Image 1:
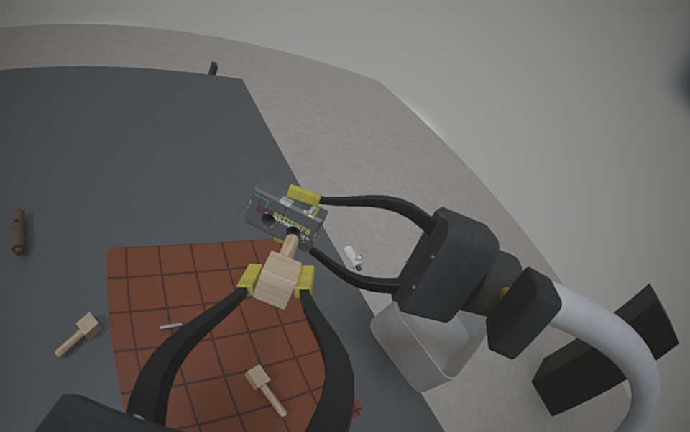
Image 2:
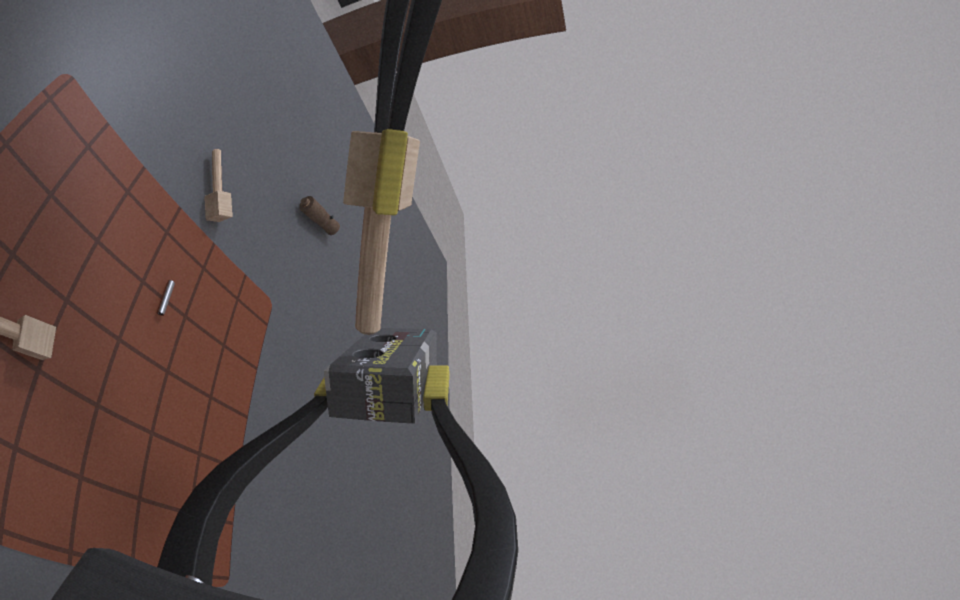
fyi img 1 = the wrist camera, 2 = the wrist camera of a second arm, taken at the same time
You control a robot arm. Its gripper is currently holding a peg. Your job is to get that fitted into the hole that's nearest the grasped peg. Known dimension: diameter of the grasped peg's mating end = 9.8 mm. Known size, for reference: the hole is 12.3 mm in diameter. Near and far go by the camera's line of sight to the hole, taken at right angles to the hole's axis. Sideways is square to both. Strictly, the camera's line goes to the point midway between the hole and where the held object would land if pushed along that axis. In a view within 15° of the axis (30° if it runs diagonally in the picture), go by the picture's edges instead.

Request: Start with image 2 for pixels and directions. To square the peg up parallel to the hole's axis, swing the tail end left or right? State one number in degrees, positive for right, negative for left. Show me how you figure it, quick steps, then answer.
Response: Tip at [367, 331]
30 mm back along its center line: [373, 255]
If it were straight, that would be at [364, 252]
The difference has a component of 8.5 px right
At about 2.69 px/mm, that's 8.5 / 2.69 = 3.2 mm
Its tail end leans asin(3.2 / 30) = 6° that way, so its tip points left
=> -6

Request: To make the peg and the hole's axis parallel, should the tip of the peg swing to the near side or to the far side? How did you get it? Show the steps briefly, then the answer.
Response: If it were straight, the peg would be seen about 76° from end-on
It's seen about 66° from end-on
Its tail end leans 76 - 66 = 10° to the near side, so its tip points to the far side
=> near side

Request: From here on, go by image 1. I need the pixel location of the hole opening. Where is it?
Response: [293, 233]

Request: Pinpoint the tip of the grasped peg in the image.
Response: [292, 239]

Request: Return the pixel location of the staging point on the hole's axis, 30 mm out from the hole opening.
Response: [280, 251]

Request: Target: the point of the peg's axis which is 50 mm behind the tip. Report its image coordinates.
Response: [280, 270]

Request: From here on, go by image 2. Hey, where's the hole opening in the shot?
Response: [368, 353]

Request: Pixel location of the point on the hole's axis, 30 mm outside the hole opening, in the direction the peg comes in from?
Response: [365, 278]

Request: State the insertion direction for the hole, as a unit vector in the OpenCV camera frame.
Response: [-0.01, 0.99, 0.17]

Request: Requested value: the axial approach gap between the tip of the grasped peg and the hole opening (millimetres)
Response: 9.7 mm

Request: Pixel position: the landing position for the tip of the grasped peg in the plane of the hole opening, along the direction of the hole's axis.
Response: [368, 355]

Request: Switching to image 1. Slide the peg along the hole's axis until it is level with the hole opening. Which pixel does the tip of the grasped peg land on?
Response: [296, 233]

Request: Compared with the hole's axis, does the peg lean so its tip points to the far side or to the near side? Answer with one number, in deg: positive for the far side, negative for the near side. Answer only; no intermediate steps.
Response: 10

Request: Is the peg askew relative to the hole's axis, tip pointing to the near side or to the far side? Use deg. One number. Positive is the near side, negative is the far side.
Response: -10
